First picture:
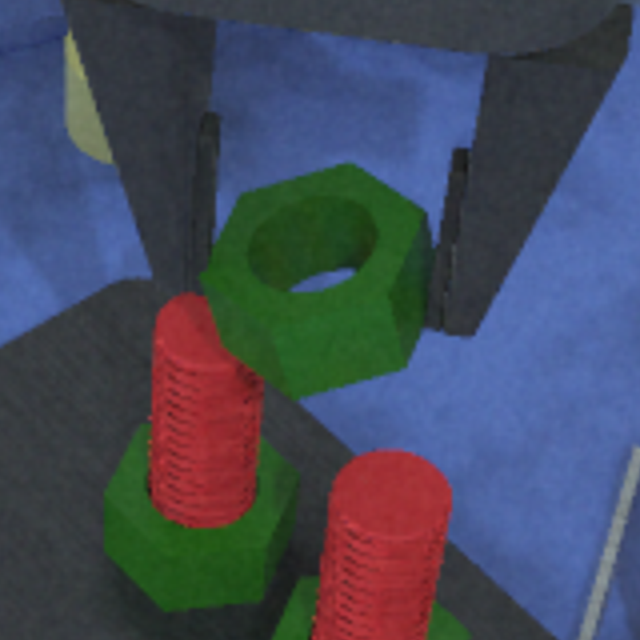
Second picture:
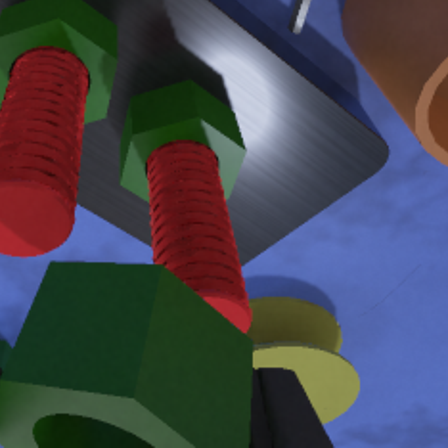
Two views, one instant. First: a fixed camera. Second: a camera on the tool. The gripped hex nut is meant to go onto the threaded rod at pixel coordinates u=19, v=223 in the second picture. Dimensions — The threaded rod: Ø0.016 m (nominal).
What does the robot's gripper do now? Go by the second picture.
Swing the gripped hex nut's tail end 15.3° to the right and 3.3° toward the viewer, pivoting on its leading end. Move the gripped hex nut 17.1 mm to the left and 4.0 mm toward the viewer. Then guide it straight on.
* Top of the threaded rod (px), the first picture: [211, 326]
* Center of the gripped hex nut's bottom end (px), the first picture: [332, 317]
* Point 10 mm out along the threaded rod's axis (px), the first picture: [214, 274]
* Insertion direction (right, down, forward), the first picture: [0.02, 0.57, 0.82]
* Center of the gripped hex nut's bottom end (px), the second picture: [137, 329]
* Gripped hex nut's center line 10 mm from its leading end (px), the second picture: [115, 420]
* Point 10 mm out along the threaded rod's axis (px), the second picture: [5, 291]
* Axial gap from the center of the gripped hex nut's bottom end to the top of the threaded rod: 11.3 mm
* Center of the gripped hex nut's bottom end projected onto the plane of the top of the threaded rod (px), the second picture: [135, 249]
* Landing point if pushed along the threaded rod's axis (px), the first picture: [325, 375]
